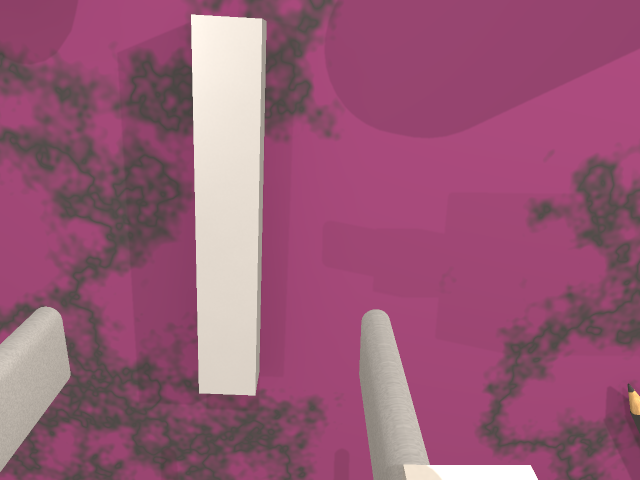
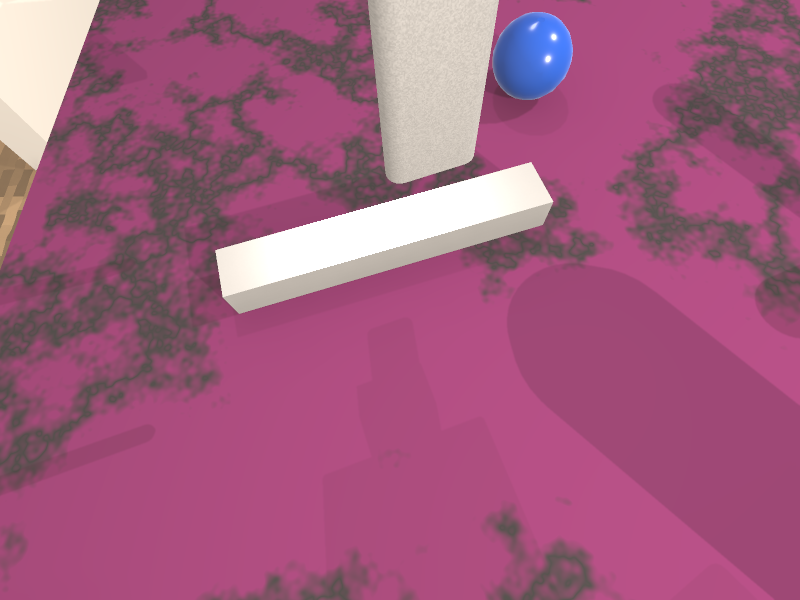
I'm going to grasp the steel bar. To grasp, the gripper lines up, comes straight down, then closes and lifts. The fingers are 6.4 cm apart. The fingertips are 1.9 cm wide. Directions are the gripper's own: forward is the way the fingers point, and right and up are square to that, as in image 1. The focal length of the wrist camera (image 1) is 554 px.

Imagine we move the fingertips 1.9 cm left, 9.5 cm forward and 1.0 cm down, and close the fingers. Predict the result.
It's held firmly, and lifts cleanly.
